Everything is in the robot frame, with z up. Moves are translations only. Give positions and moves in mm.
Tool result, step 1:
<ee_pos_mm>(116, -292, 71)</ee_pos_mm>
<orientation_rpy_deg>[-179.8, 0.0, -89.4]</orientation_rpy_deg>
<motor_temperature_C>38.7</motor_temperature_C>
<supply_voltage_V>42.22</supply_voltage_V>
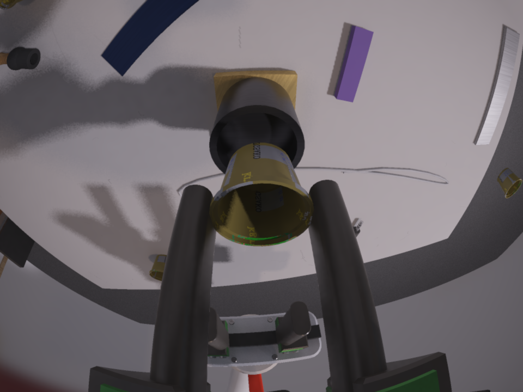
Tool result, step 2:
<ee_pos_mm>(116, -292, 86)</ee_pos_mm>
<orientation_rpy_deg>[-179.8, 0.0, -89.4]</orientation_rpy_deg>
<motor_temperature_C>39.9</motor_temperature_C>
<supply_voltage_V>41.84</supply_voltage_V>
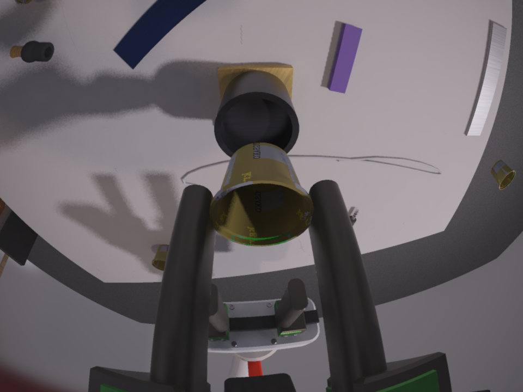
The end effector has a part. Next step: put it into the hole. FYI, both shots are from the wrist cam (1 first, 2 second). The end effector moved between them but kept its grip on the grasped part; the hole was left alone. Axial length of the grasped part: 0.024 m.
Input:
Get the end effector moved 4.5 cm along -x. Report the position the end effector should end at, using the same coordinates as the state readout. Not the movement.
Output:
(71, -292, 86)

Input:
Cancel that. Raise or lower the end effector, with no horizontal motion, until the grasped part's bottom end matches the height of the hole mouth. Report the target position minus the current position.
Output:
(0, 0, -25)
